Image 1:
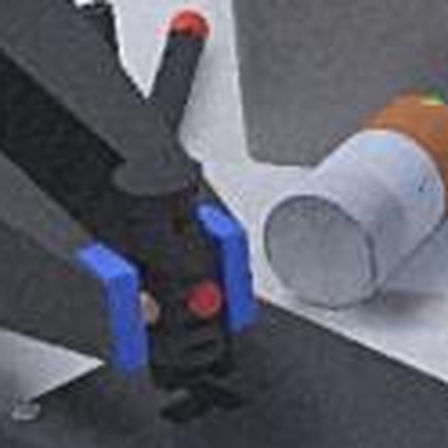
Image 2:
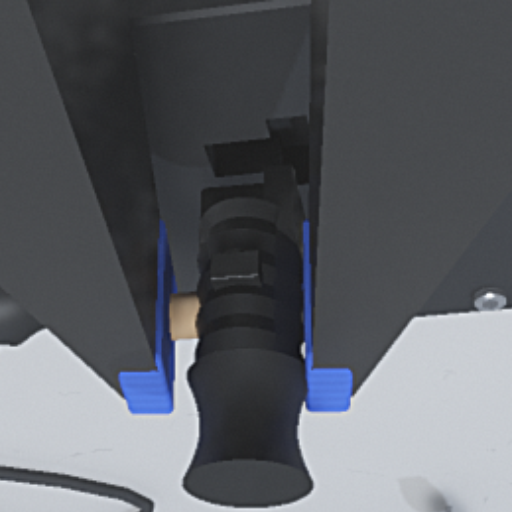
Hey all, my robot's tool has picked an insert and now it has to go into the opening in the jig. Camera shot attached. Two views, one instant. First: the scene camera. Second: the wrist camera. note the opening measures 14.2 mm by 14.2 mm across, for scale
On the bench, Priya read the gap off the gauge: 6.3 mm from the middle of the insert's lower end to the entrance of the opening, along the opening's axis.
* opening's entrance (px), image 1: (196, 403)
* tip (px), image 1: (186, 375)
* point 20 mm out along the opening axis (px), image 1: (184, 306)
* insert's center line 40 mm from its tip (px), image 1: (158, 175)
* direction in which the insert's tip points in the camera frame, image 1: [0.10, 0.84, 0.53]
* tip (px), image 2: (252, 195)
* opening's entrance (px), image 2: (261, 156)
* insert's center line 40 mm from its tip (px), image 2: (248, 482)
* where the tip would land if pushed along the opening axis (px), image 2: (252, 155)
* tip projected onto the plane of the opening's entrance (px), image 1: (190, 405)
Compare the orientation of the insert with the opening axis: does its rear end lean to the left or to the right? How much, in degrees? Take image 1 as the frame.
left, 1°
